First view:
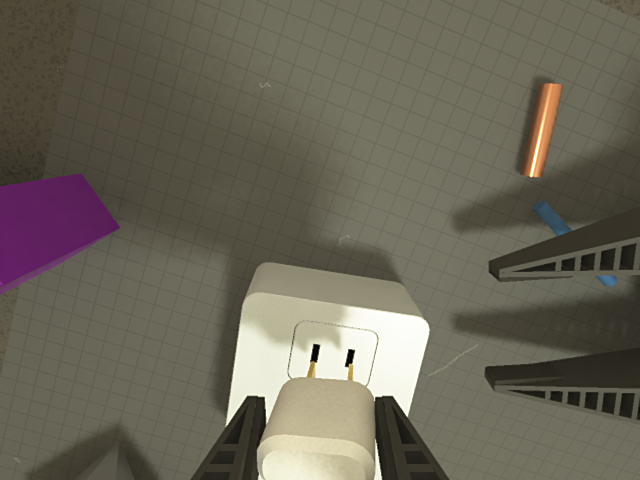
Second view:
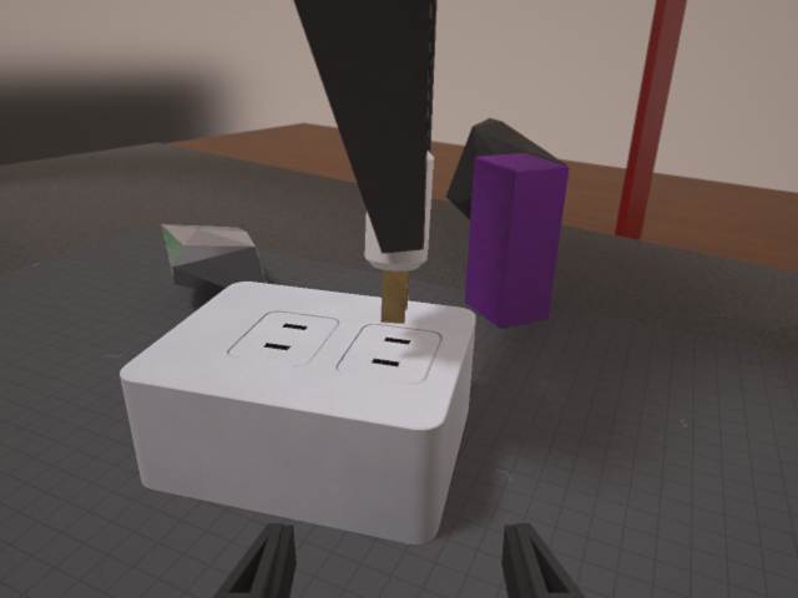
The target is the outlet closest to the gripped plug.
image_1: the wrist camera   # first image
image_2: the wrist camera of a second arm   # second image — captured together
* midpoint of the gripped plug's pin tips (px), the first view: (332,370)
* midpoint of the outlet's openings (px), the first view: (332,355)
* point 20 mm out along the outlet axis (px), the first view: (336,389)
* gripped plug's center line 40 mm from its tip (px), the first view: (315,459)
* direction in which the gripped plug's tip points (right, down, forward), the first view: [0.13, -0.22, 0.97]
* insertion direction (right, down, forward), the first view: [-0.03, -0.24, 0.97]
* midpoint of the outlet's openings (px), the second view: (391,351)
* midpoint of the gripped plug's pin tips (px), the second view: (394,315)
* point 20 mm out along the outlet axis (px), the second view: (392,285)
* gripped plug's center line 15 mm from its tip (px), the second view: (397,262)
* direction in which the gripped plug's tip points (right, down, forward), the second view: [-0.05, 0.96, 0.27]
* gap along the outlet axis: 11 mm
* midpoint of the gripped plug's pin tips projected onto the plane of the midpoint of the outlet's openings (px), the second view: (393,350)
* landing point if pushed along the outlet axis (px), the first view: (330,354)
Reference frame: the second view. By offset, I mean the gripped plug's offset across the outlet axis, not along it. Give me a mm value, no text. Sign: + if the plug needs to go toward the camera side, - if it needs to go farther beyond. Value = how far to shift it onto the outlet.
1
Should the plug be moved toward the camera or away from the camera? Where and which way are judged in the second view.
toward the camera
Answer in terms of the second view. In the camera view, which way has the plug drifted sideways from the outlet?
To the right
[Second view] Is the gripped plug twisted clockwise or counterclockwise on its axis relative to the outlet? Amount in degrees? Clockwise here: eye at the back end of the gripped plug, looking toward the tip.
counterclockwise, 10.0 degrees
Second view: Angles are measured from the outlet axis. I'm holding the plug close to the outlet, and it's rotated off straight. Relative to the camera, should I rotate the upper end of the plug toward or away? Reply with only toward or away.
toward
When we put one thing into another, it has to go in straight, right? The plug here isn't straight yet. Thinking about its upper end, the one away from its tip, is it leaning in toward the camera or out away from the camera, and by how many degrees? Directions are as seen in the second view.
Out away from the camera, 8.9 degrees.
